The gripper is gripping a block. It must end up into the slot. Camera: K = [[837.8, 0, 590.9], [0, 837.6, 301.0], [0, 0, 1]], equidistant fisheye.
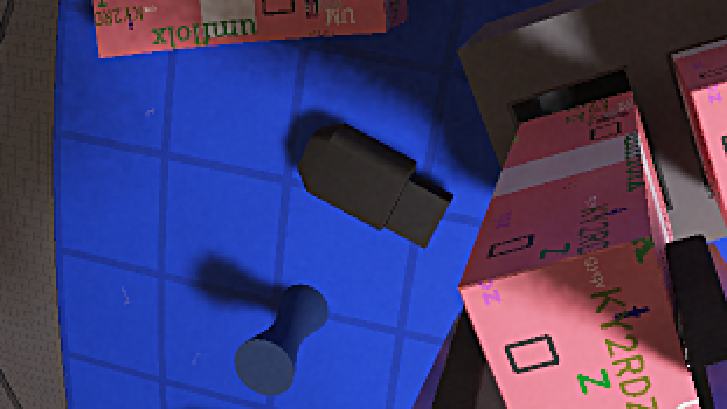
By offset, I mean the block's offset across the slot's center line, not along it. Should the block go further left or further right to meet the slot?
left

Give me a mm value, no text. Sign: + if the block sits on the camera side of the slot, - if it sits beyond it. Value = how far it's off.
-3.6

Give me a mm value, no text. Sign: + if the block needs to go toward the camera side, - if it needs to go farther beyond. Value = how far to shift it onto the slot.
3.6

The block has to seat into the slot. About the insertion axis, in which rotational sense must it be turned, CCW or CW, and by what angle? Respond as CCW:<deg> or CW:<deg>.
CCW:2

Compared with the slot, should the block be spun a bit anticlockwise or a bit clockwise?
anticlockwise
